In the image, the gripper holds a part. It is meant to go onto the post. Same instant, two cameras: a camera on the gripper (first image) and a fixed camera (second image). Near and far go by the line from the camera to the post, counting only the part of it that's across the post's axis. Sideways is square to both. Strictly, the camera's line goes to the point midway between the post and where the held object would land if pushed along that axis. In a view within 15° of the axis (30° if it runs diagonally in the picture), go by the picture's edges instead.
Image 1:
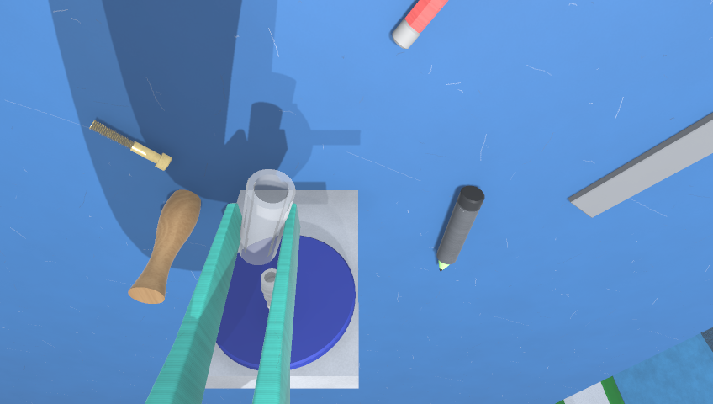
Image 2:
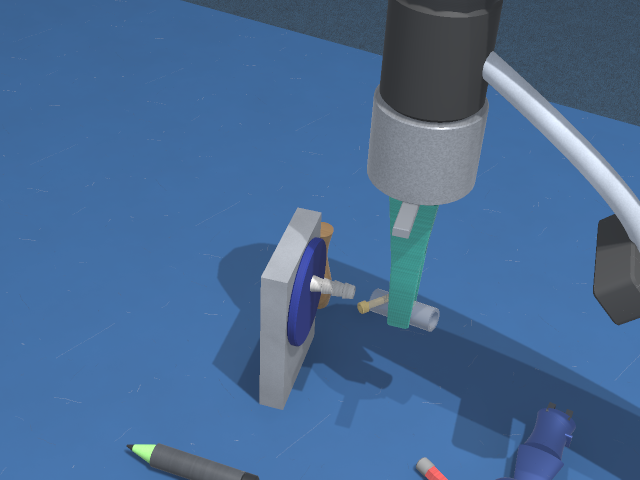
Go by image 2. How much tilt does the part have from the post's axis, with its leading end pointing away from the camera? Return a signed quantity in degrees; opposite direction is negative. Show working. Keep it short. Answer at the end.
If it were straight, the part would be seen about 83° from end-on
It's seen about 65° from end-on
Its rear end leans 83 - 65 = 18° towards the camera, so its leading end points away from the camera
Answer: +18
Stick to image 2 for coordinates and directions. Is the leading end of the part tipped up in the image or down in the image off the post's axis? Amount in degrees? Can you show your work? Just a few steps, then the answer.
Leading end at (374, 299)
30 mm back along its center line: (414, 313)
If it were straight, that would be at (419, 309)
The difference has a component of 4.5 px down in the image
At about 1.54 px/mm, that's 4.5 / 1.54 = 2.9 mm
Its rear end leans asin(2.9 / 30) = 6° that way, so its leading end points up in the image
Answer: Up, 6°
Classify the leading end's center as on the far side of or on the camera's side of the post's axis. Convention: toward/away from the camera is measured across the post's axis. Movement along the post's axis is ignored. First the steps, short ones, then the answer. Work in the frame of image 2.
Image 2: leading end at (374, 299), post at (354, 292)
Image 1: leading end at (258, 248), post at (270, 276)
Let g be the gap along the axis, d the offset away from image 2's camera, and s the offset downward in image 2
s ≈ 1.6 mm
In image 2 it looks 14.4 mm out along the axis: 0.99 g + 0.14 d = 14.4
In image 1 it looks 13.0 mm out along the axis: 0.55 g + 0.76 d + 0.35 s = 13.0
Solving: g = 13.6 mm, d = 6.5 mm
Answer: Far side
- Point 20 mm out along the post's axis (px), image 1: (261, 249)
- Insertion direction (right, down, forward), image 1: [0.00, 0.68, 0.74]
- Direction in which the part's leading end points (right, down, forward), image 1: [-0.30, 0.53, 0.79]
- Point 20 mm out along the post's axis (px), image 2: (383, 299)
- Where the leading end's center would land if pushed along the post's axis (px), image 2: (354, 295)
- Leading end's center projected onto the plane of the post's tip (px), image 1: (263, 266)
